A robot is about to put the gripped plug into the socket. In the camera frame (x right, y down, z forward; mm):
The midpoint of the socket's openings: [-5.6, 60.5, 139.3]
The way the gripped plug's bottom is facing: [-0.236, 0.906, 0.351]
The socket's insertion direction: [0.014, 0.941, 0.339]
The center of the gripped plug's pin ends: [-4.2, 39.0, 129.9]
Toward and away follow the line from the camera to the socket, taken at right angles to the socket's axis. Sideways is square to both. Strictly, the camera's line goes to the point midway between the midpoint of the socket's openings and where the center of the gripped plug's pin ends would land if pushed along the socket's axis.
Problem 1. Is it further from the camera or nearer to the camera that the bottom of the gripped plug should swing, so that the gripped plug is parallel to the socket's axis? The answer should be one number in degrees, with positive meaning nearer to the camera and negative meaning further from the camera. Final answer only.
2.2

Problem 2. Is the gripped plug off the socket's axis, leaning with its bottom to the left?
yes

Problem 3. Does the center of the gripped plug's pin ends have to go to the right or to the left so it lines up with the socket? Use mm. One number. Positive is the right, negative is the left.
-1.6

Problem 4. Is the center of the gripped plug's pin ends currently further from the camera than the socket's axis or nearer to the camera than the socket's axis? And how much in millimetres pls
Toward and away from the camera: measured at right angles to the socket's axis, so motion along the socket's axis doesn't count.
1.6 mm nearer
